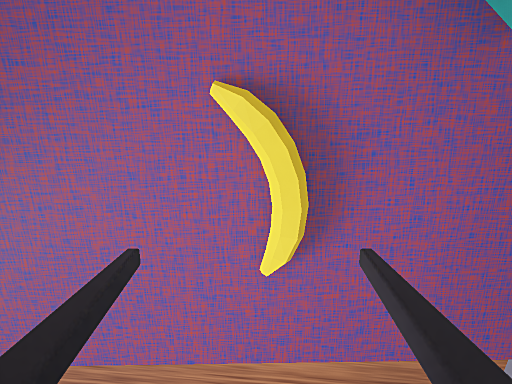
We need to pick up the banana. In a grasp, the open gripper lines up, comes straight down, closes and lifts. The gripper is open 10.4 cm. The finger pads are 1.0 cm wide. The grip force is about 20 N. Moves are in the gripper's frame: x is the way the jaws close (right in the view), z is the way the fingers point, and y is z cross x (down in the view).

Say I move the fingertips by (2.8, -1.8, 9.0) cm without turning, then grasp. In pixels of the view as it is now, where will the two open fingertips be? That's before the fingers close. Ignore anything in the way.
(218, 174) and (362, 174)

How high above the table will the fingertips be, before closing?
0.8 cm

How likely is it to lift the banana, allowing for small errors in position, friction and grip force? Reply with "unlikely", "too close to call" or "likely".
likely
